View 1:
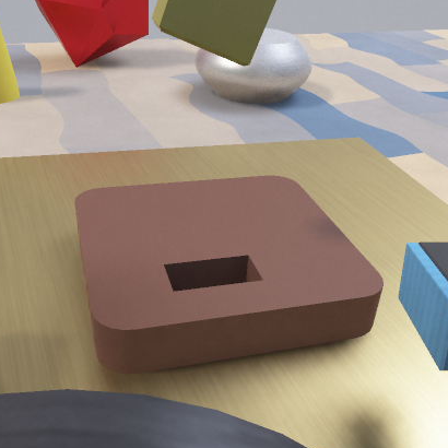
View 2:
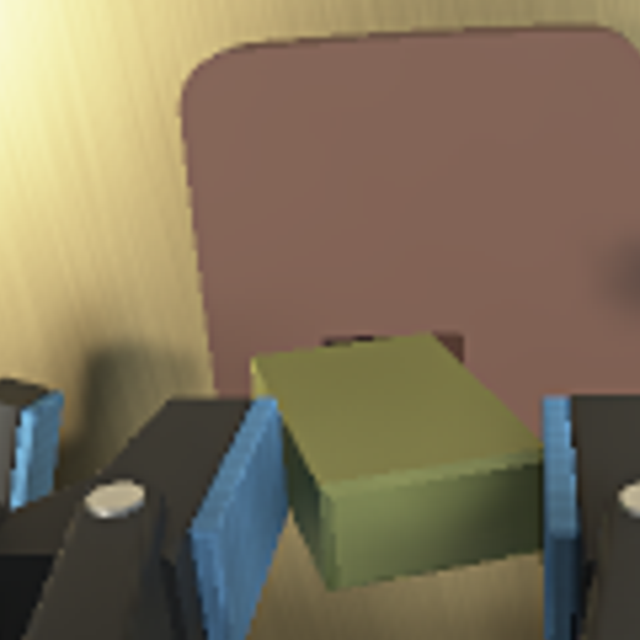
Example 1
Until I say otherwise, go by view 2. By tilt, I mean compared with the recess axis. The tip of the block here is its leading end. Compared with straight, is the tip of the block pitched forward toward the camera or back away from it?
The tip is pitched back away from the camera.

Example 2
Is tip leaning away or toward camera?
away

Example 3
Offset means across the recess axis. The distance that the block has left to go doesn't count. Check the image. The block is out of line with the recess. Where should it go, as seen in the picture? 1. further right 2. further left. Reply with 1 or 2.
1

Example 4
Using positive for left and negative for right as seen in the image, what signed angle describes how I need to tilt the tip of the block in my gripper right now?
-20°

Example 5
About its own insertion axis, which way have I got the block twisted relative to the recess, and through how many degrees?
Clockwise, through 2 degrees.

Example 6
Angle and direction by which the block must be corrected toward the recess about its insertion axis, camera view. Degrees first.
2° counterclockwise

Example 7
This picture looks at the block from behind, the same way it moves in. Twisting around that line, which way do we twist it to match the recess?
Counterclockwise.

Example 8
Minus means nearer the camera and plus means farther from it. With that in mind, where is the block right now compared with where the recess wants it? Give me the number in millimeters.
-16 mm

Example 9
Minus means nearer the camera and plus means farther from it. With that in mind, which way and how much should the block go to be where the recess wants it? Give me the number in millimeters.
+16 mm
